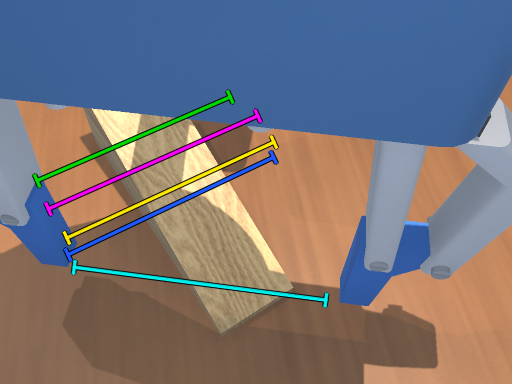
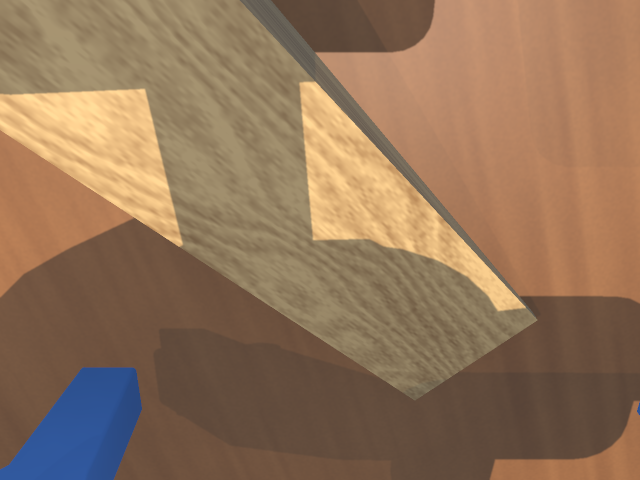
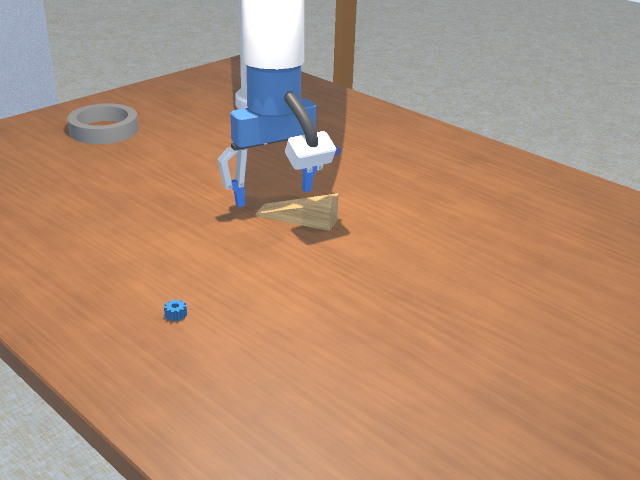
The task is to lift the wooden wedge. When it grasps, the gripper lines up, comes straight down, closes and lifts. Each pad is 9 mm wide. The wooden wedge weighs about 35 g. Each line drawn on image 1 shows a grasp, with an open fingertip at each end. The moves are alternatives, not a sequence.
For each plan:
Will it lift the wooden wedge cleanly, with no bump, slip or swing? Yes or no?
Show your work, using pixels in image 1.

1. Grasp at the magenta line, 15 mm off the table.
Open fingertips: (48, 208) and (257, 115)
Way in: clear.
The fingers overlap it by 13 mm from their tips.
Width at the pads: 28 mm
Once gripped, the pads press on it head-on.
Weight: about 35 g
Center of mass: (162, 163), 1 mm horizontally from the middle of where it's gripped
The pads can hold that.
Answer: Yes

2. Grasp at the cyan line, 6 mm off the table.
Open fingertips: (74, 267) and (325, 300)
Way in: clear.
The fingers overlap it by 5 mm from their tips.
They meet a corner or a slope.
That's too steep for friction to hold.
Answer: No
